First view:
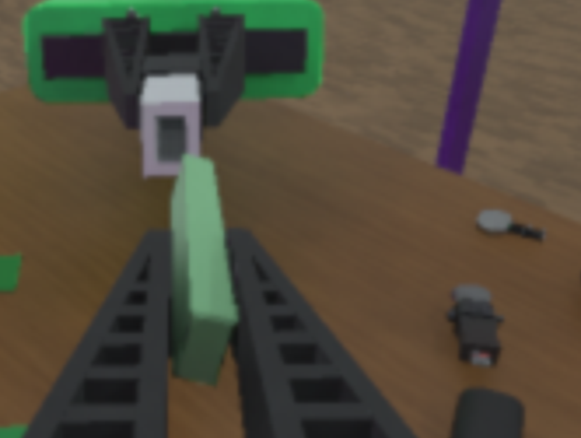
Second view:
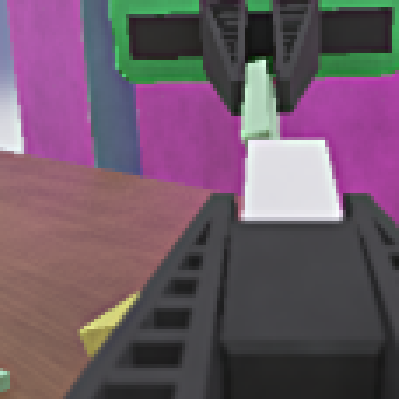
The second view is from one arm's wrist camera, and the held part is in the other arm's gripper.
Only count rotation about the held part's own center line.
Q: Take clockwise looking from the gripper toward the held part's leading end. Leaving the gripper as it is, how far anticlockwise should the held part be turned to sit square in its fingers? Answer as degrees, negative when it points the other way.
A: 14.6
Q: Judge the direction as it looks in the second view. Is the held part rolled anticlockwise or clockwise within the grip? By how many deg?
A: 14.6° anticlockwise
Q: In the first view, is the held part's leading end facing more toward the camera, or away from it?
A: away
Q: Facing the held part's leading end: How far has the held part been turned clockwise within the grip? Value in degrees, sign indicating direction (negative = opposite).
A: -14.6
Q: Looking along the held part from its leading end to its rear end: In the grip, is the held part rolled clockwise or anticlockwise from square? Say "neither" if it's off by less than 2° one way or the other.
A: anticlockwise
